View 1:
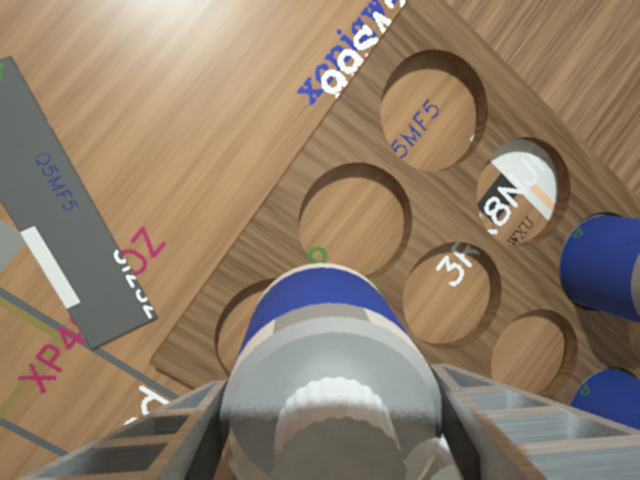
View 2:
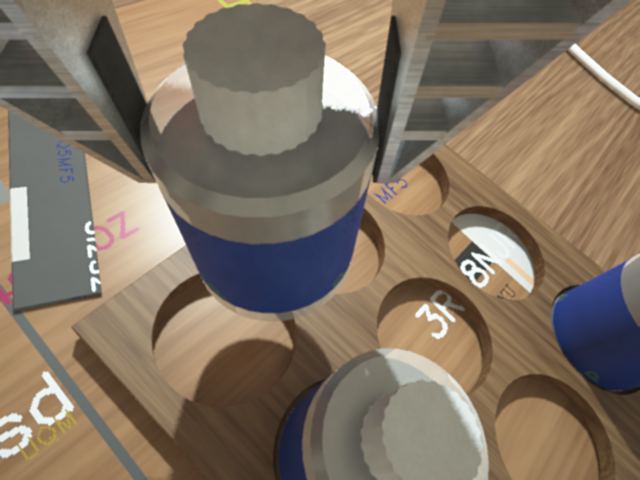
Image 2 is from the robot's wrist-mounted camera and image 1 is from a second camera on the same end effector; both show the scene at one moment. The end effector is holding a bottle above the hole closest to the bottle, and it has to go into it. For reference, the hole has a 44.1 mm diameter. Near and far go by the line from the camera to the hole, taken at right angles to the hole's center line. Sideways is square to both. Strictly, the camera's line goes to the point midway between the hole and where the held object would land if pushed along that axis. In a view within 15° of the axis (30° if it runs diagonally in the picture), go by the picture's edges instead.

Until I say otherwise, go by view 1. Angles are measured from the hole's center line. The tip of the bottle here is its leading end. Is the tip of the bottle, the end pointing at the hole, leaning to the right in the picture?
Yes
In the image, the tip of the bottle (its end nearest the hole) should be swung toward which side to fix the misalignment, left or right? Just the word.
left
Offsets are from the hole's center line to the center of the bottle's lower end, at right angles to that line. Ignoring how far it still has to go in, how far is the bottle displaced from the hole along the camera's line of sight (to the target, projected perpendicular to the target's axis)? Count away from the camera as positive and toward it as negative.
-8 mm
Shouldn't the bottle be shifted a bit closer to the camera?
No
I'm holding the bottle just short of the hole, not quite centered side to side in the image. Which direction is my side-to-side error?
Rightward.
